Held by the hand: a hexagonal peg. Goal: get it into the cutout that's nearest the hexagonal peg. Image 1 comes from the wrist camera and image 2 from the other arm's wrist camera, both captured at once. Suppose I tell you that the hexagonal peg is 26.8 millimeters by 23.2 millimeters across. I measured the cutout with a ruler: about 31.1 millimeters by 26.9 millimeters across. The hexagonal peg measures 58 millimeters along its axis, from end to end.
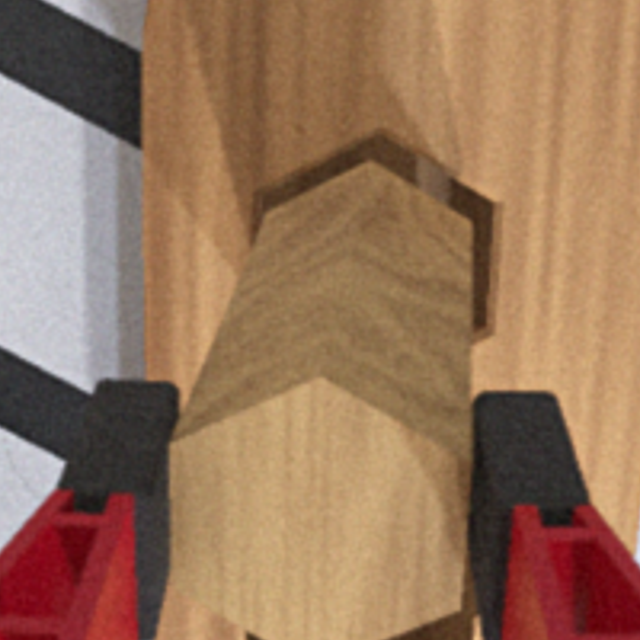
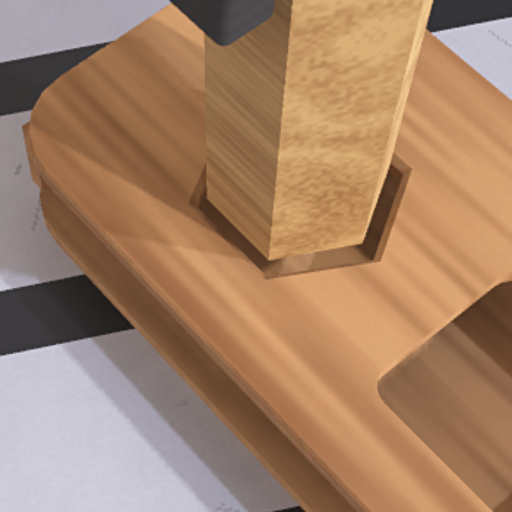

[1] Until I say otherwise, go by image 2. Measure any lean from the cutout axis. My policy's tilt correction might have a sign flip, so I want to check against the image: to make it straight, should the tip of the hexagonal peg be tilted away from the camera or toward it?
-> The tip should be tilted toward the camera.
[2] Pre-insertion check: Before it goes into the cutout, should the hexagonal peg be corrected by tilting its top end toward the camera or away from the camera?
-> Its top end should be tilted 3° away from the camera.
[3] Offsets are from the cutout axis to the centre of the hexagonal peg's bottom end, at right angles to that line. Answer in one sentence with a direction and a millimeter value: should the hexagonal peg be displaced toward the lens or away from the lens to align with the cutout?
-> It should be displaced 1 mm away from the lens.
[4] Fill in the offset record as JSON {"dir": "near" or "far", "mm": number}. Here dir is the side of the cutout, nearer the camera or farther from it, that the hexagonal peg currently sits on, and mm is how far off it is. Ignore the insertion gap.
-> {"dir": "near", "mm": 1}
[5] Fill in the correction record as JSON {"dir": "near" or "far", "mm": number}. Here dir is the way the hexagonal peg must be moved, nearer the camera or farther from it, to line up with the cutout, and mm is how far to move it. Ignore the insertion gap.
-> {"dir": "far", "mm": 1}
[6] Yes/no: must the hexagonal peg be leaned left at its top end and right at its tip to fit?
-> no
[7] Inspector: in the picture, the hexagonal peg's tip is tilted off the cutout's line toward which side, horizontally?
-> Right
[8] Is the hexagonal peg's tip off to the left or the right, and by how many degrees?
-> The right, 2°
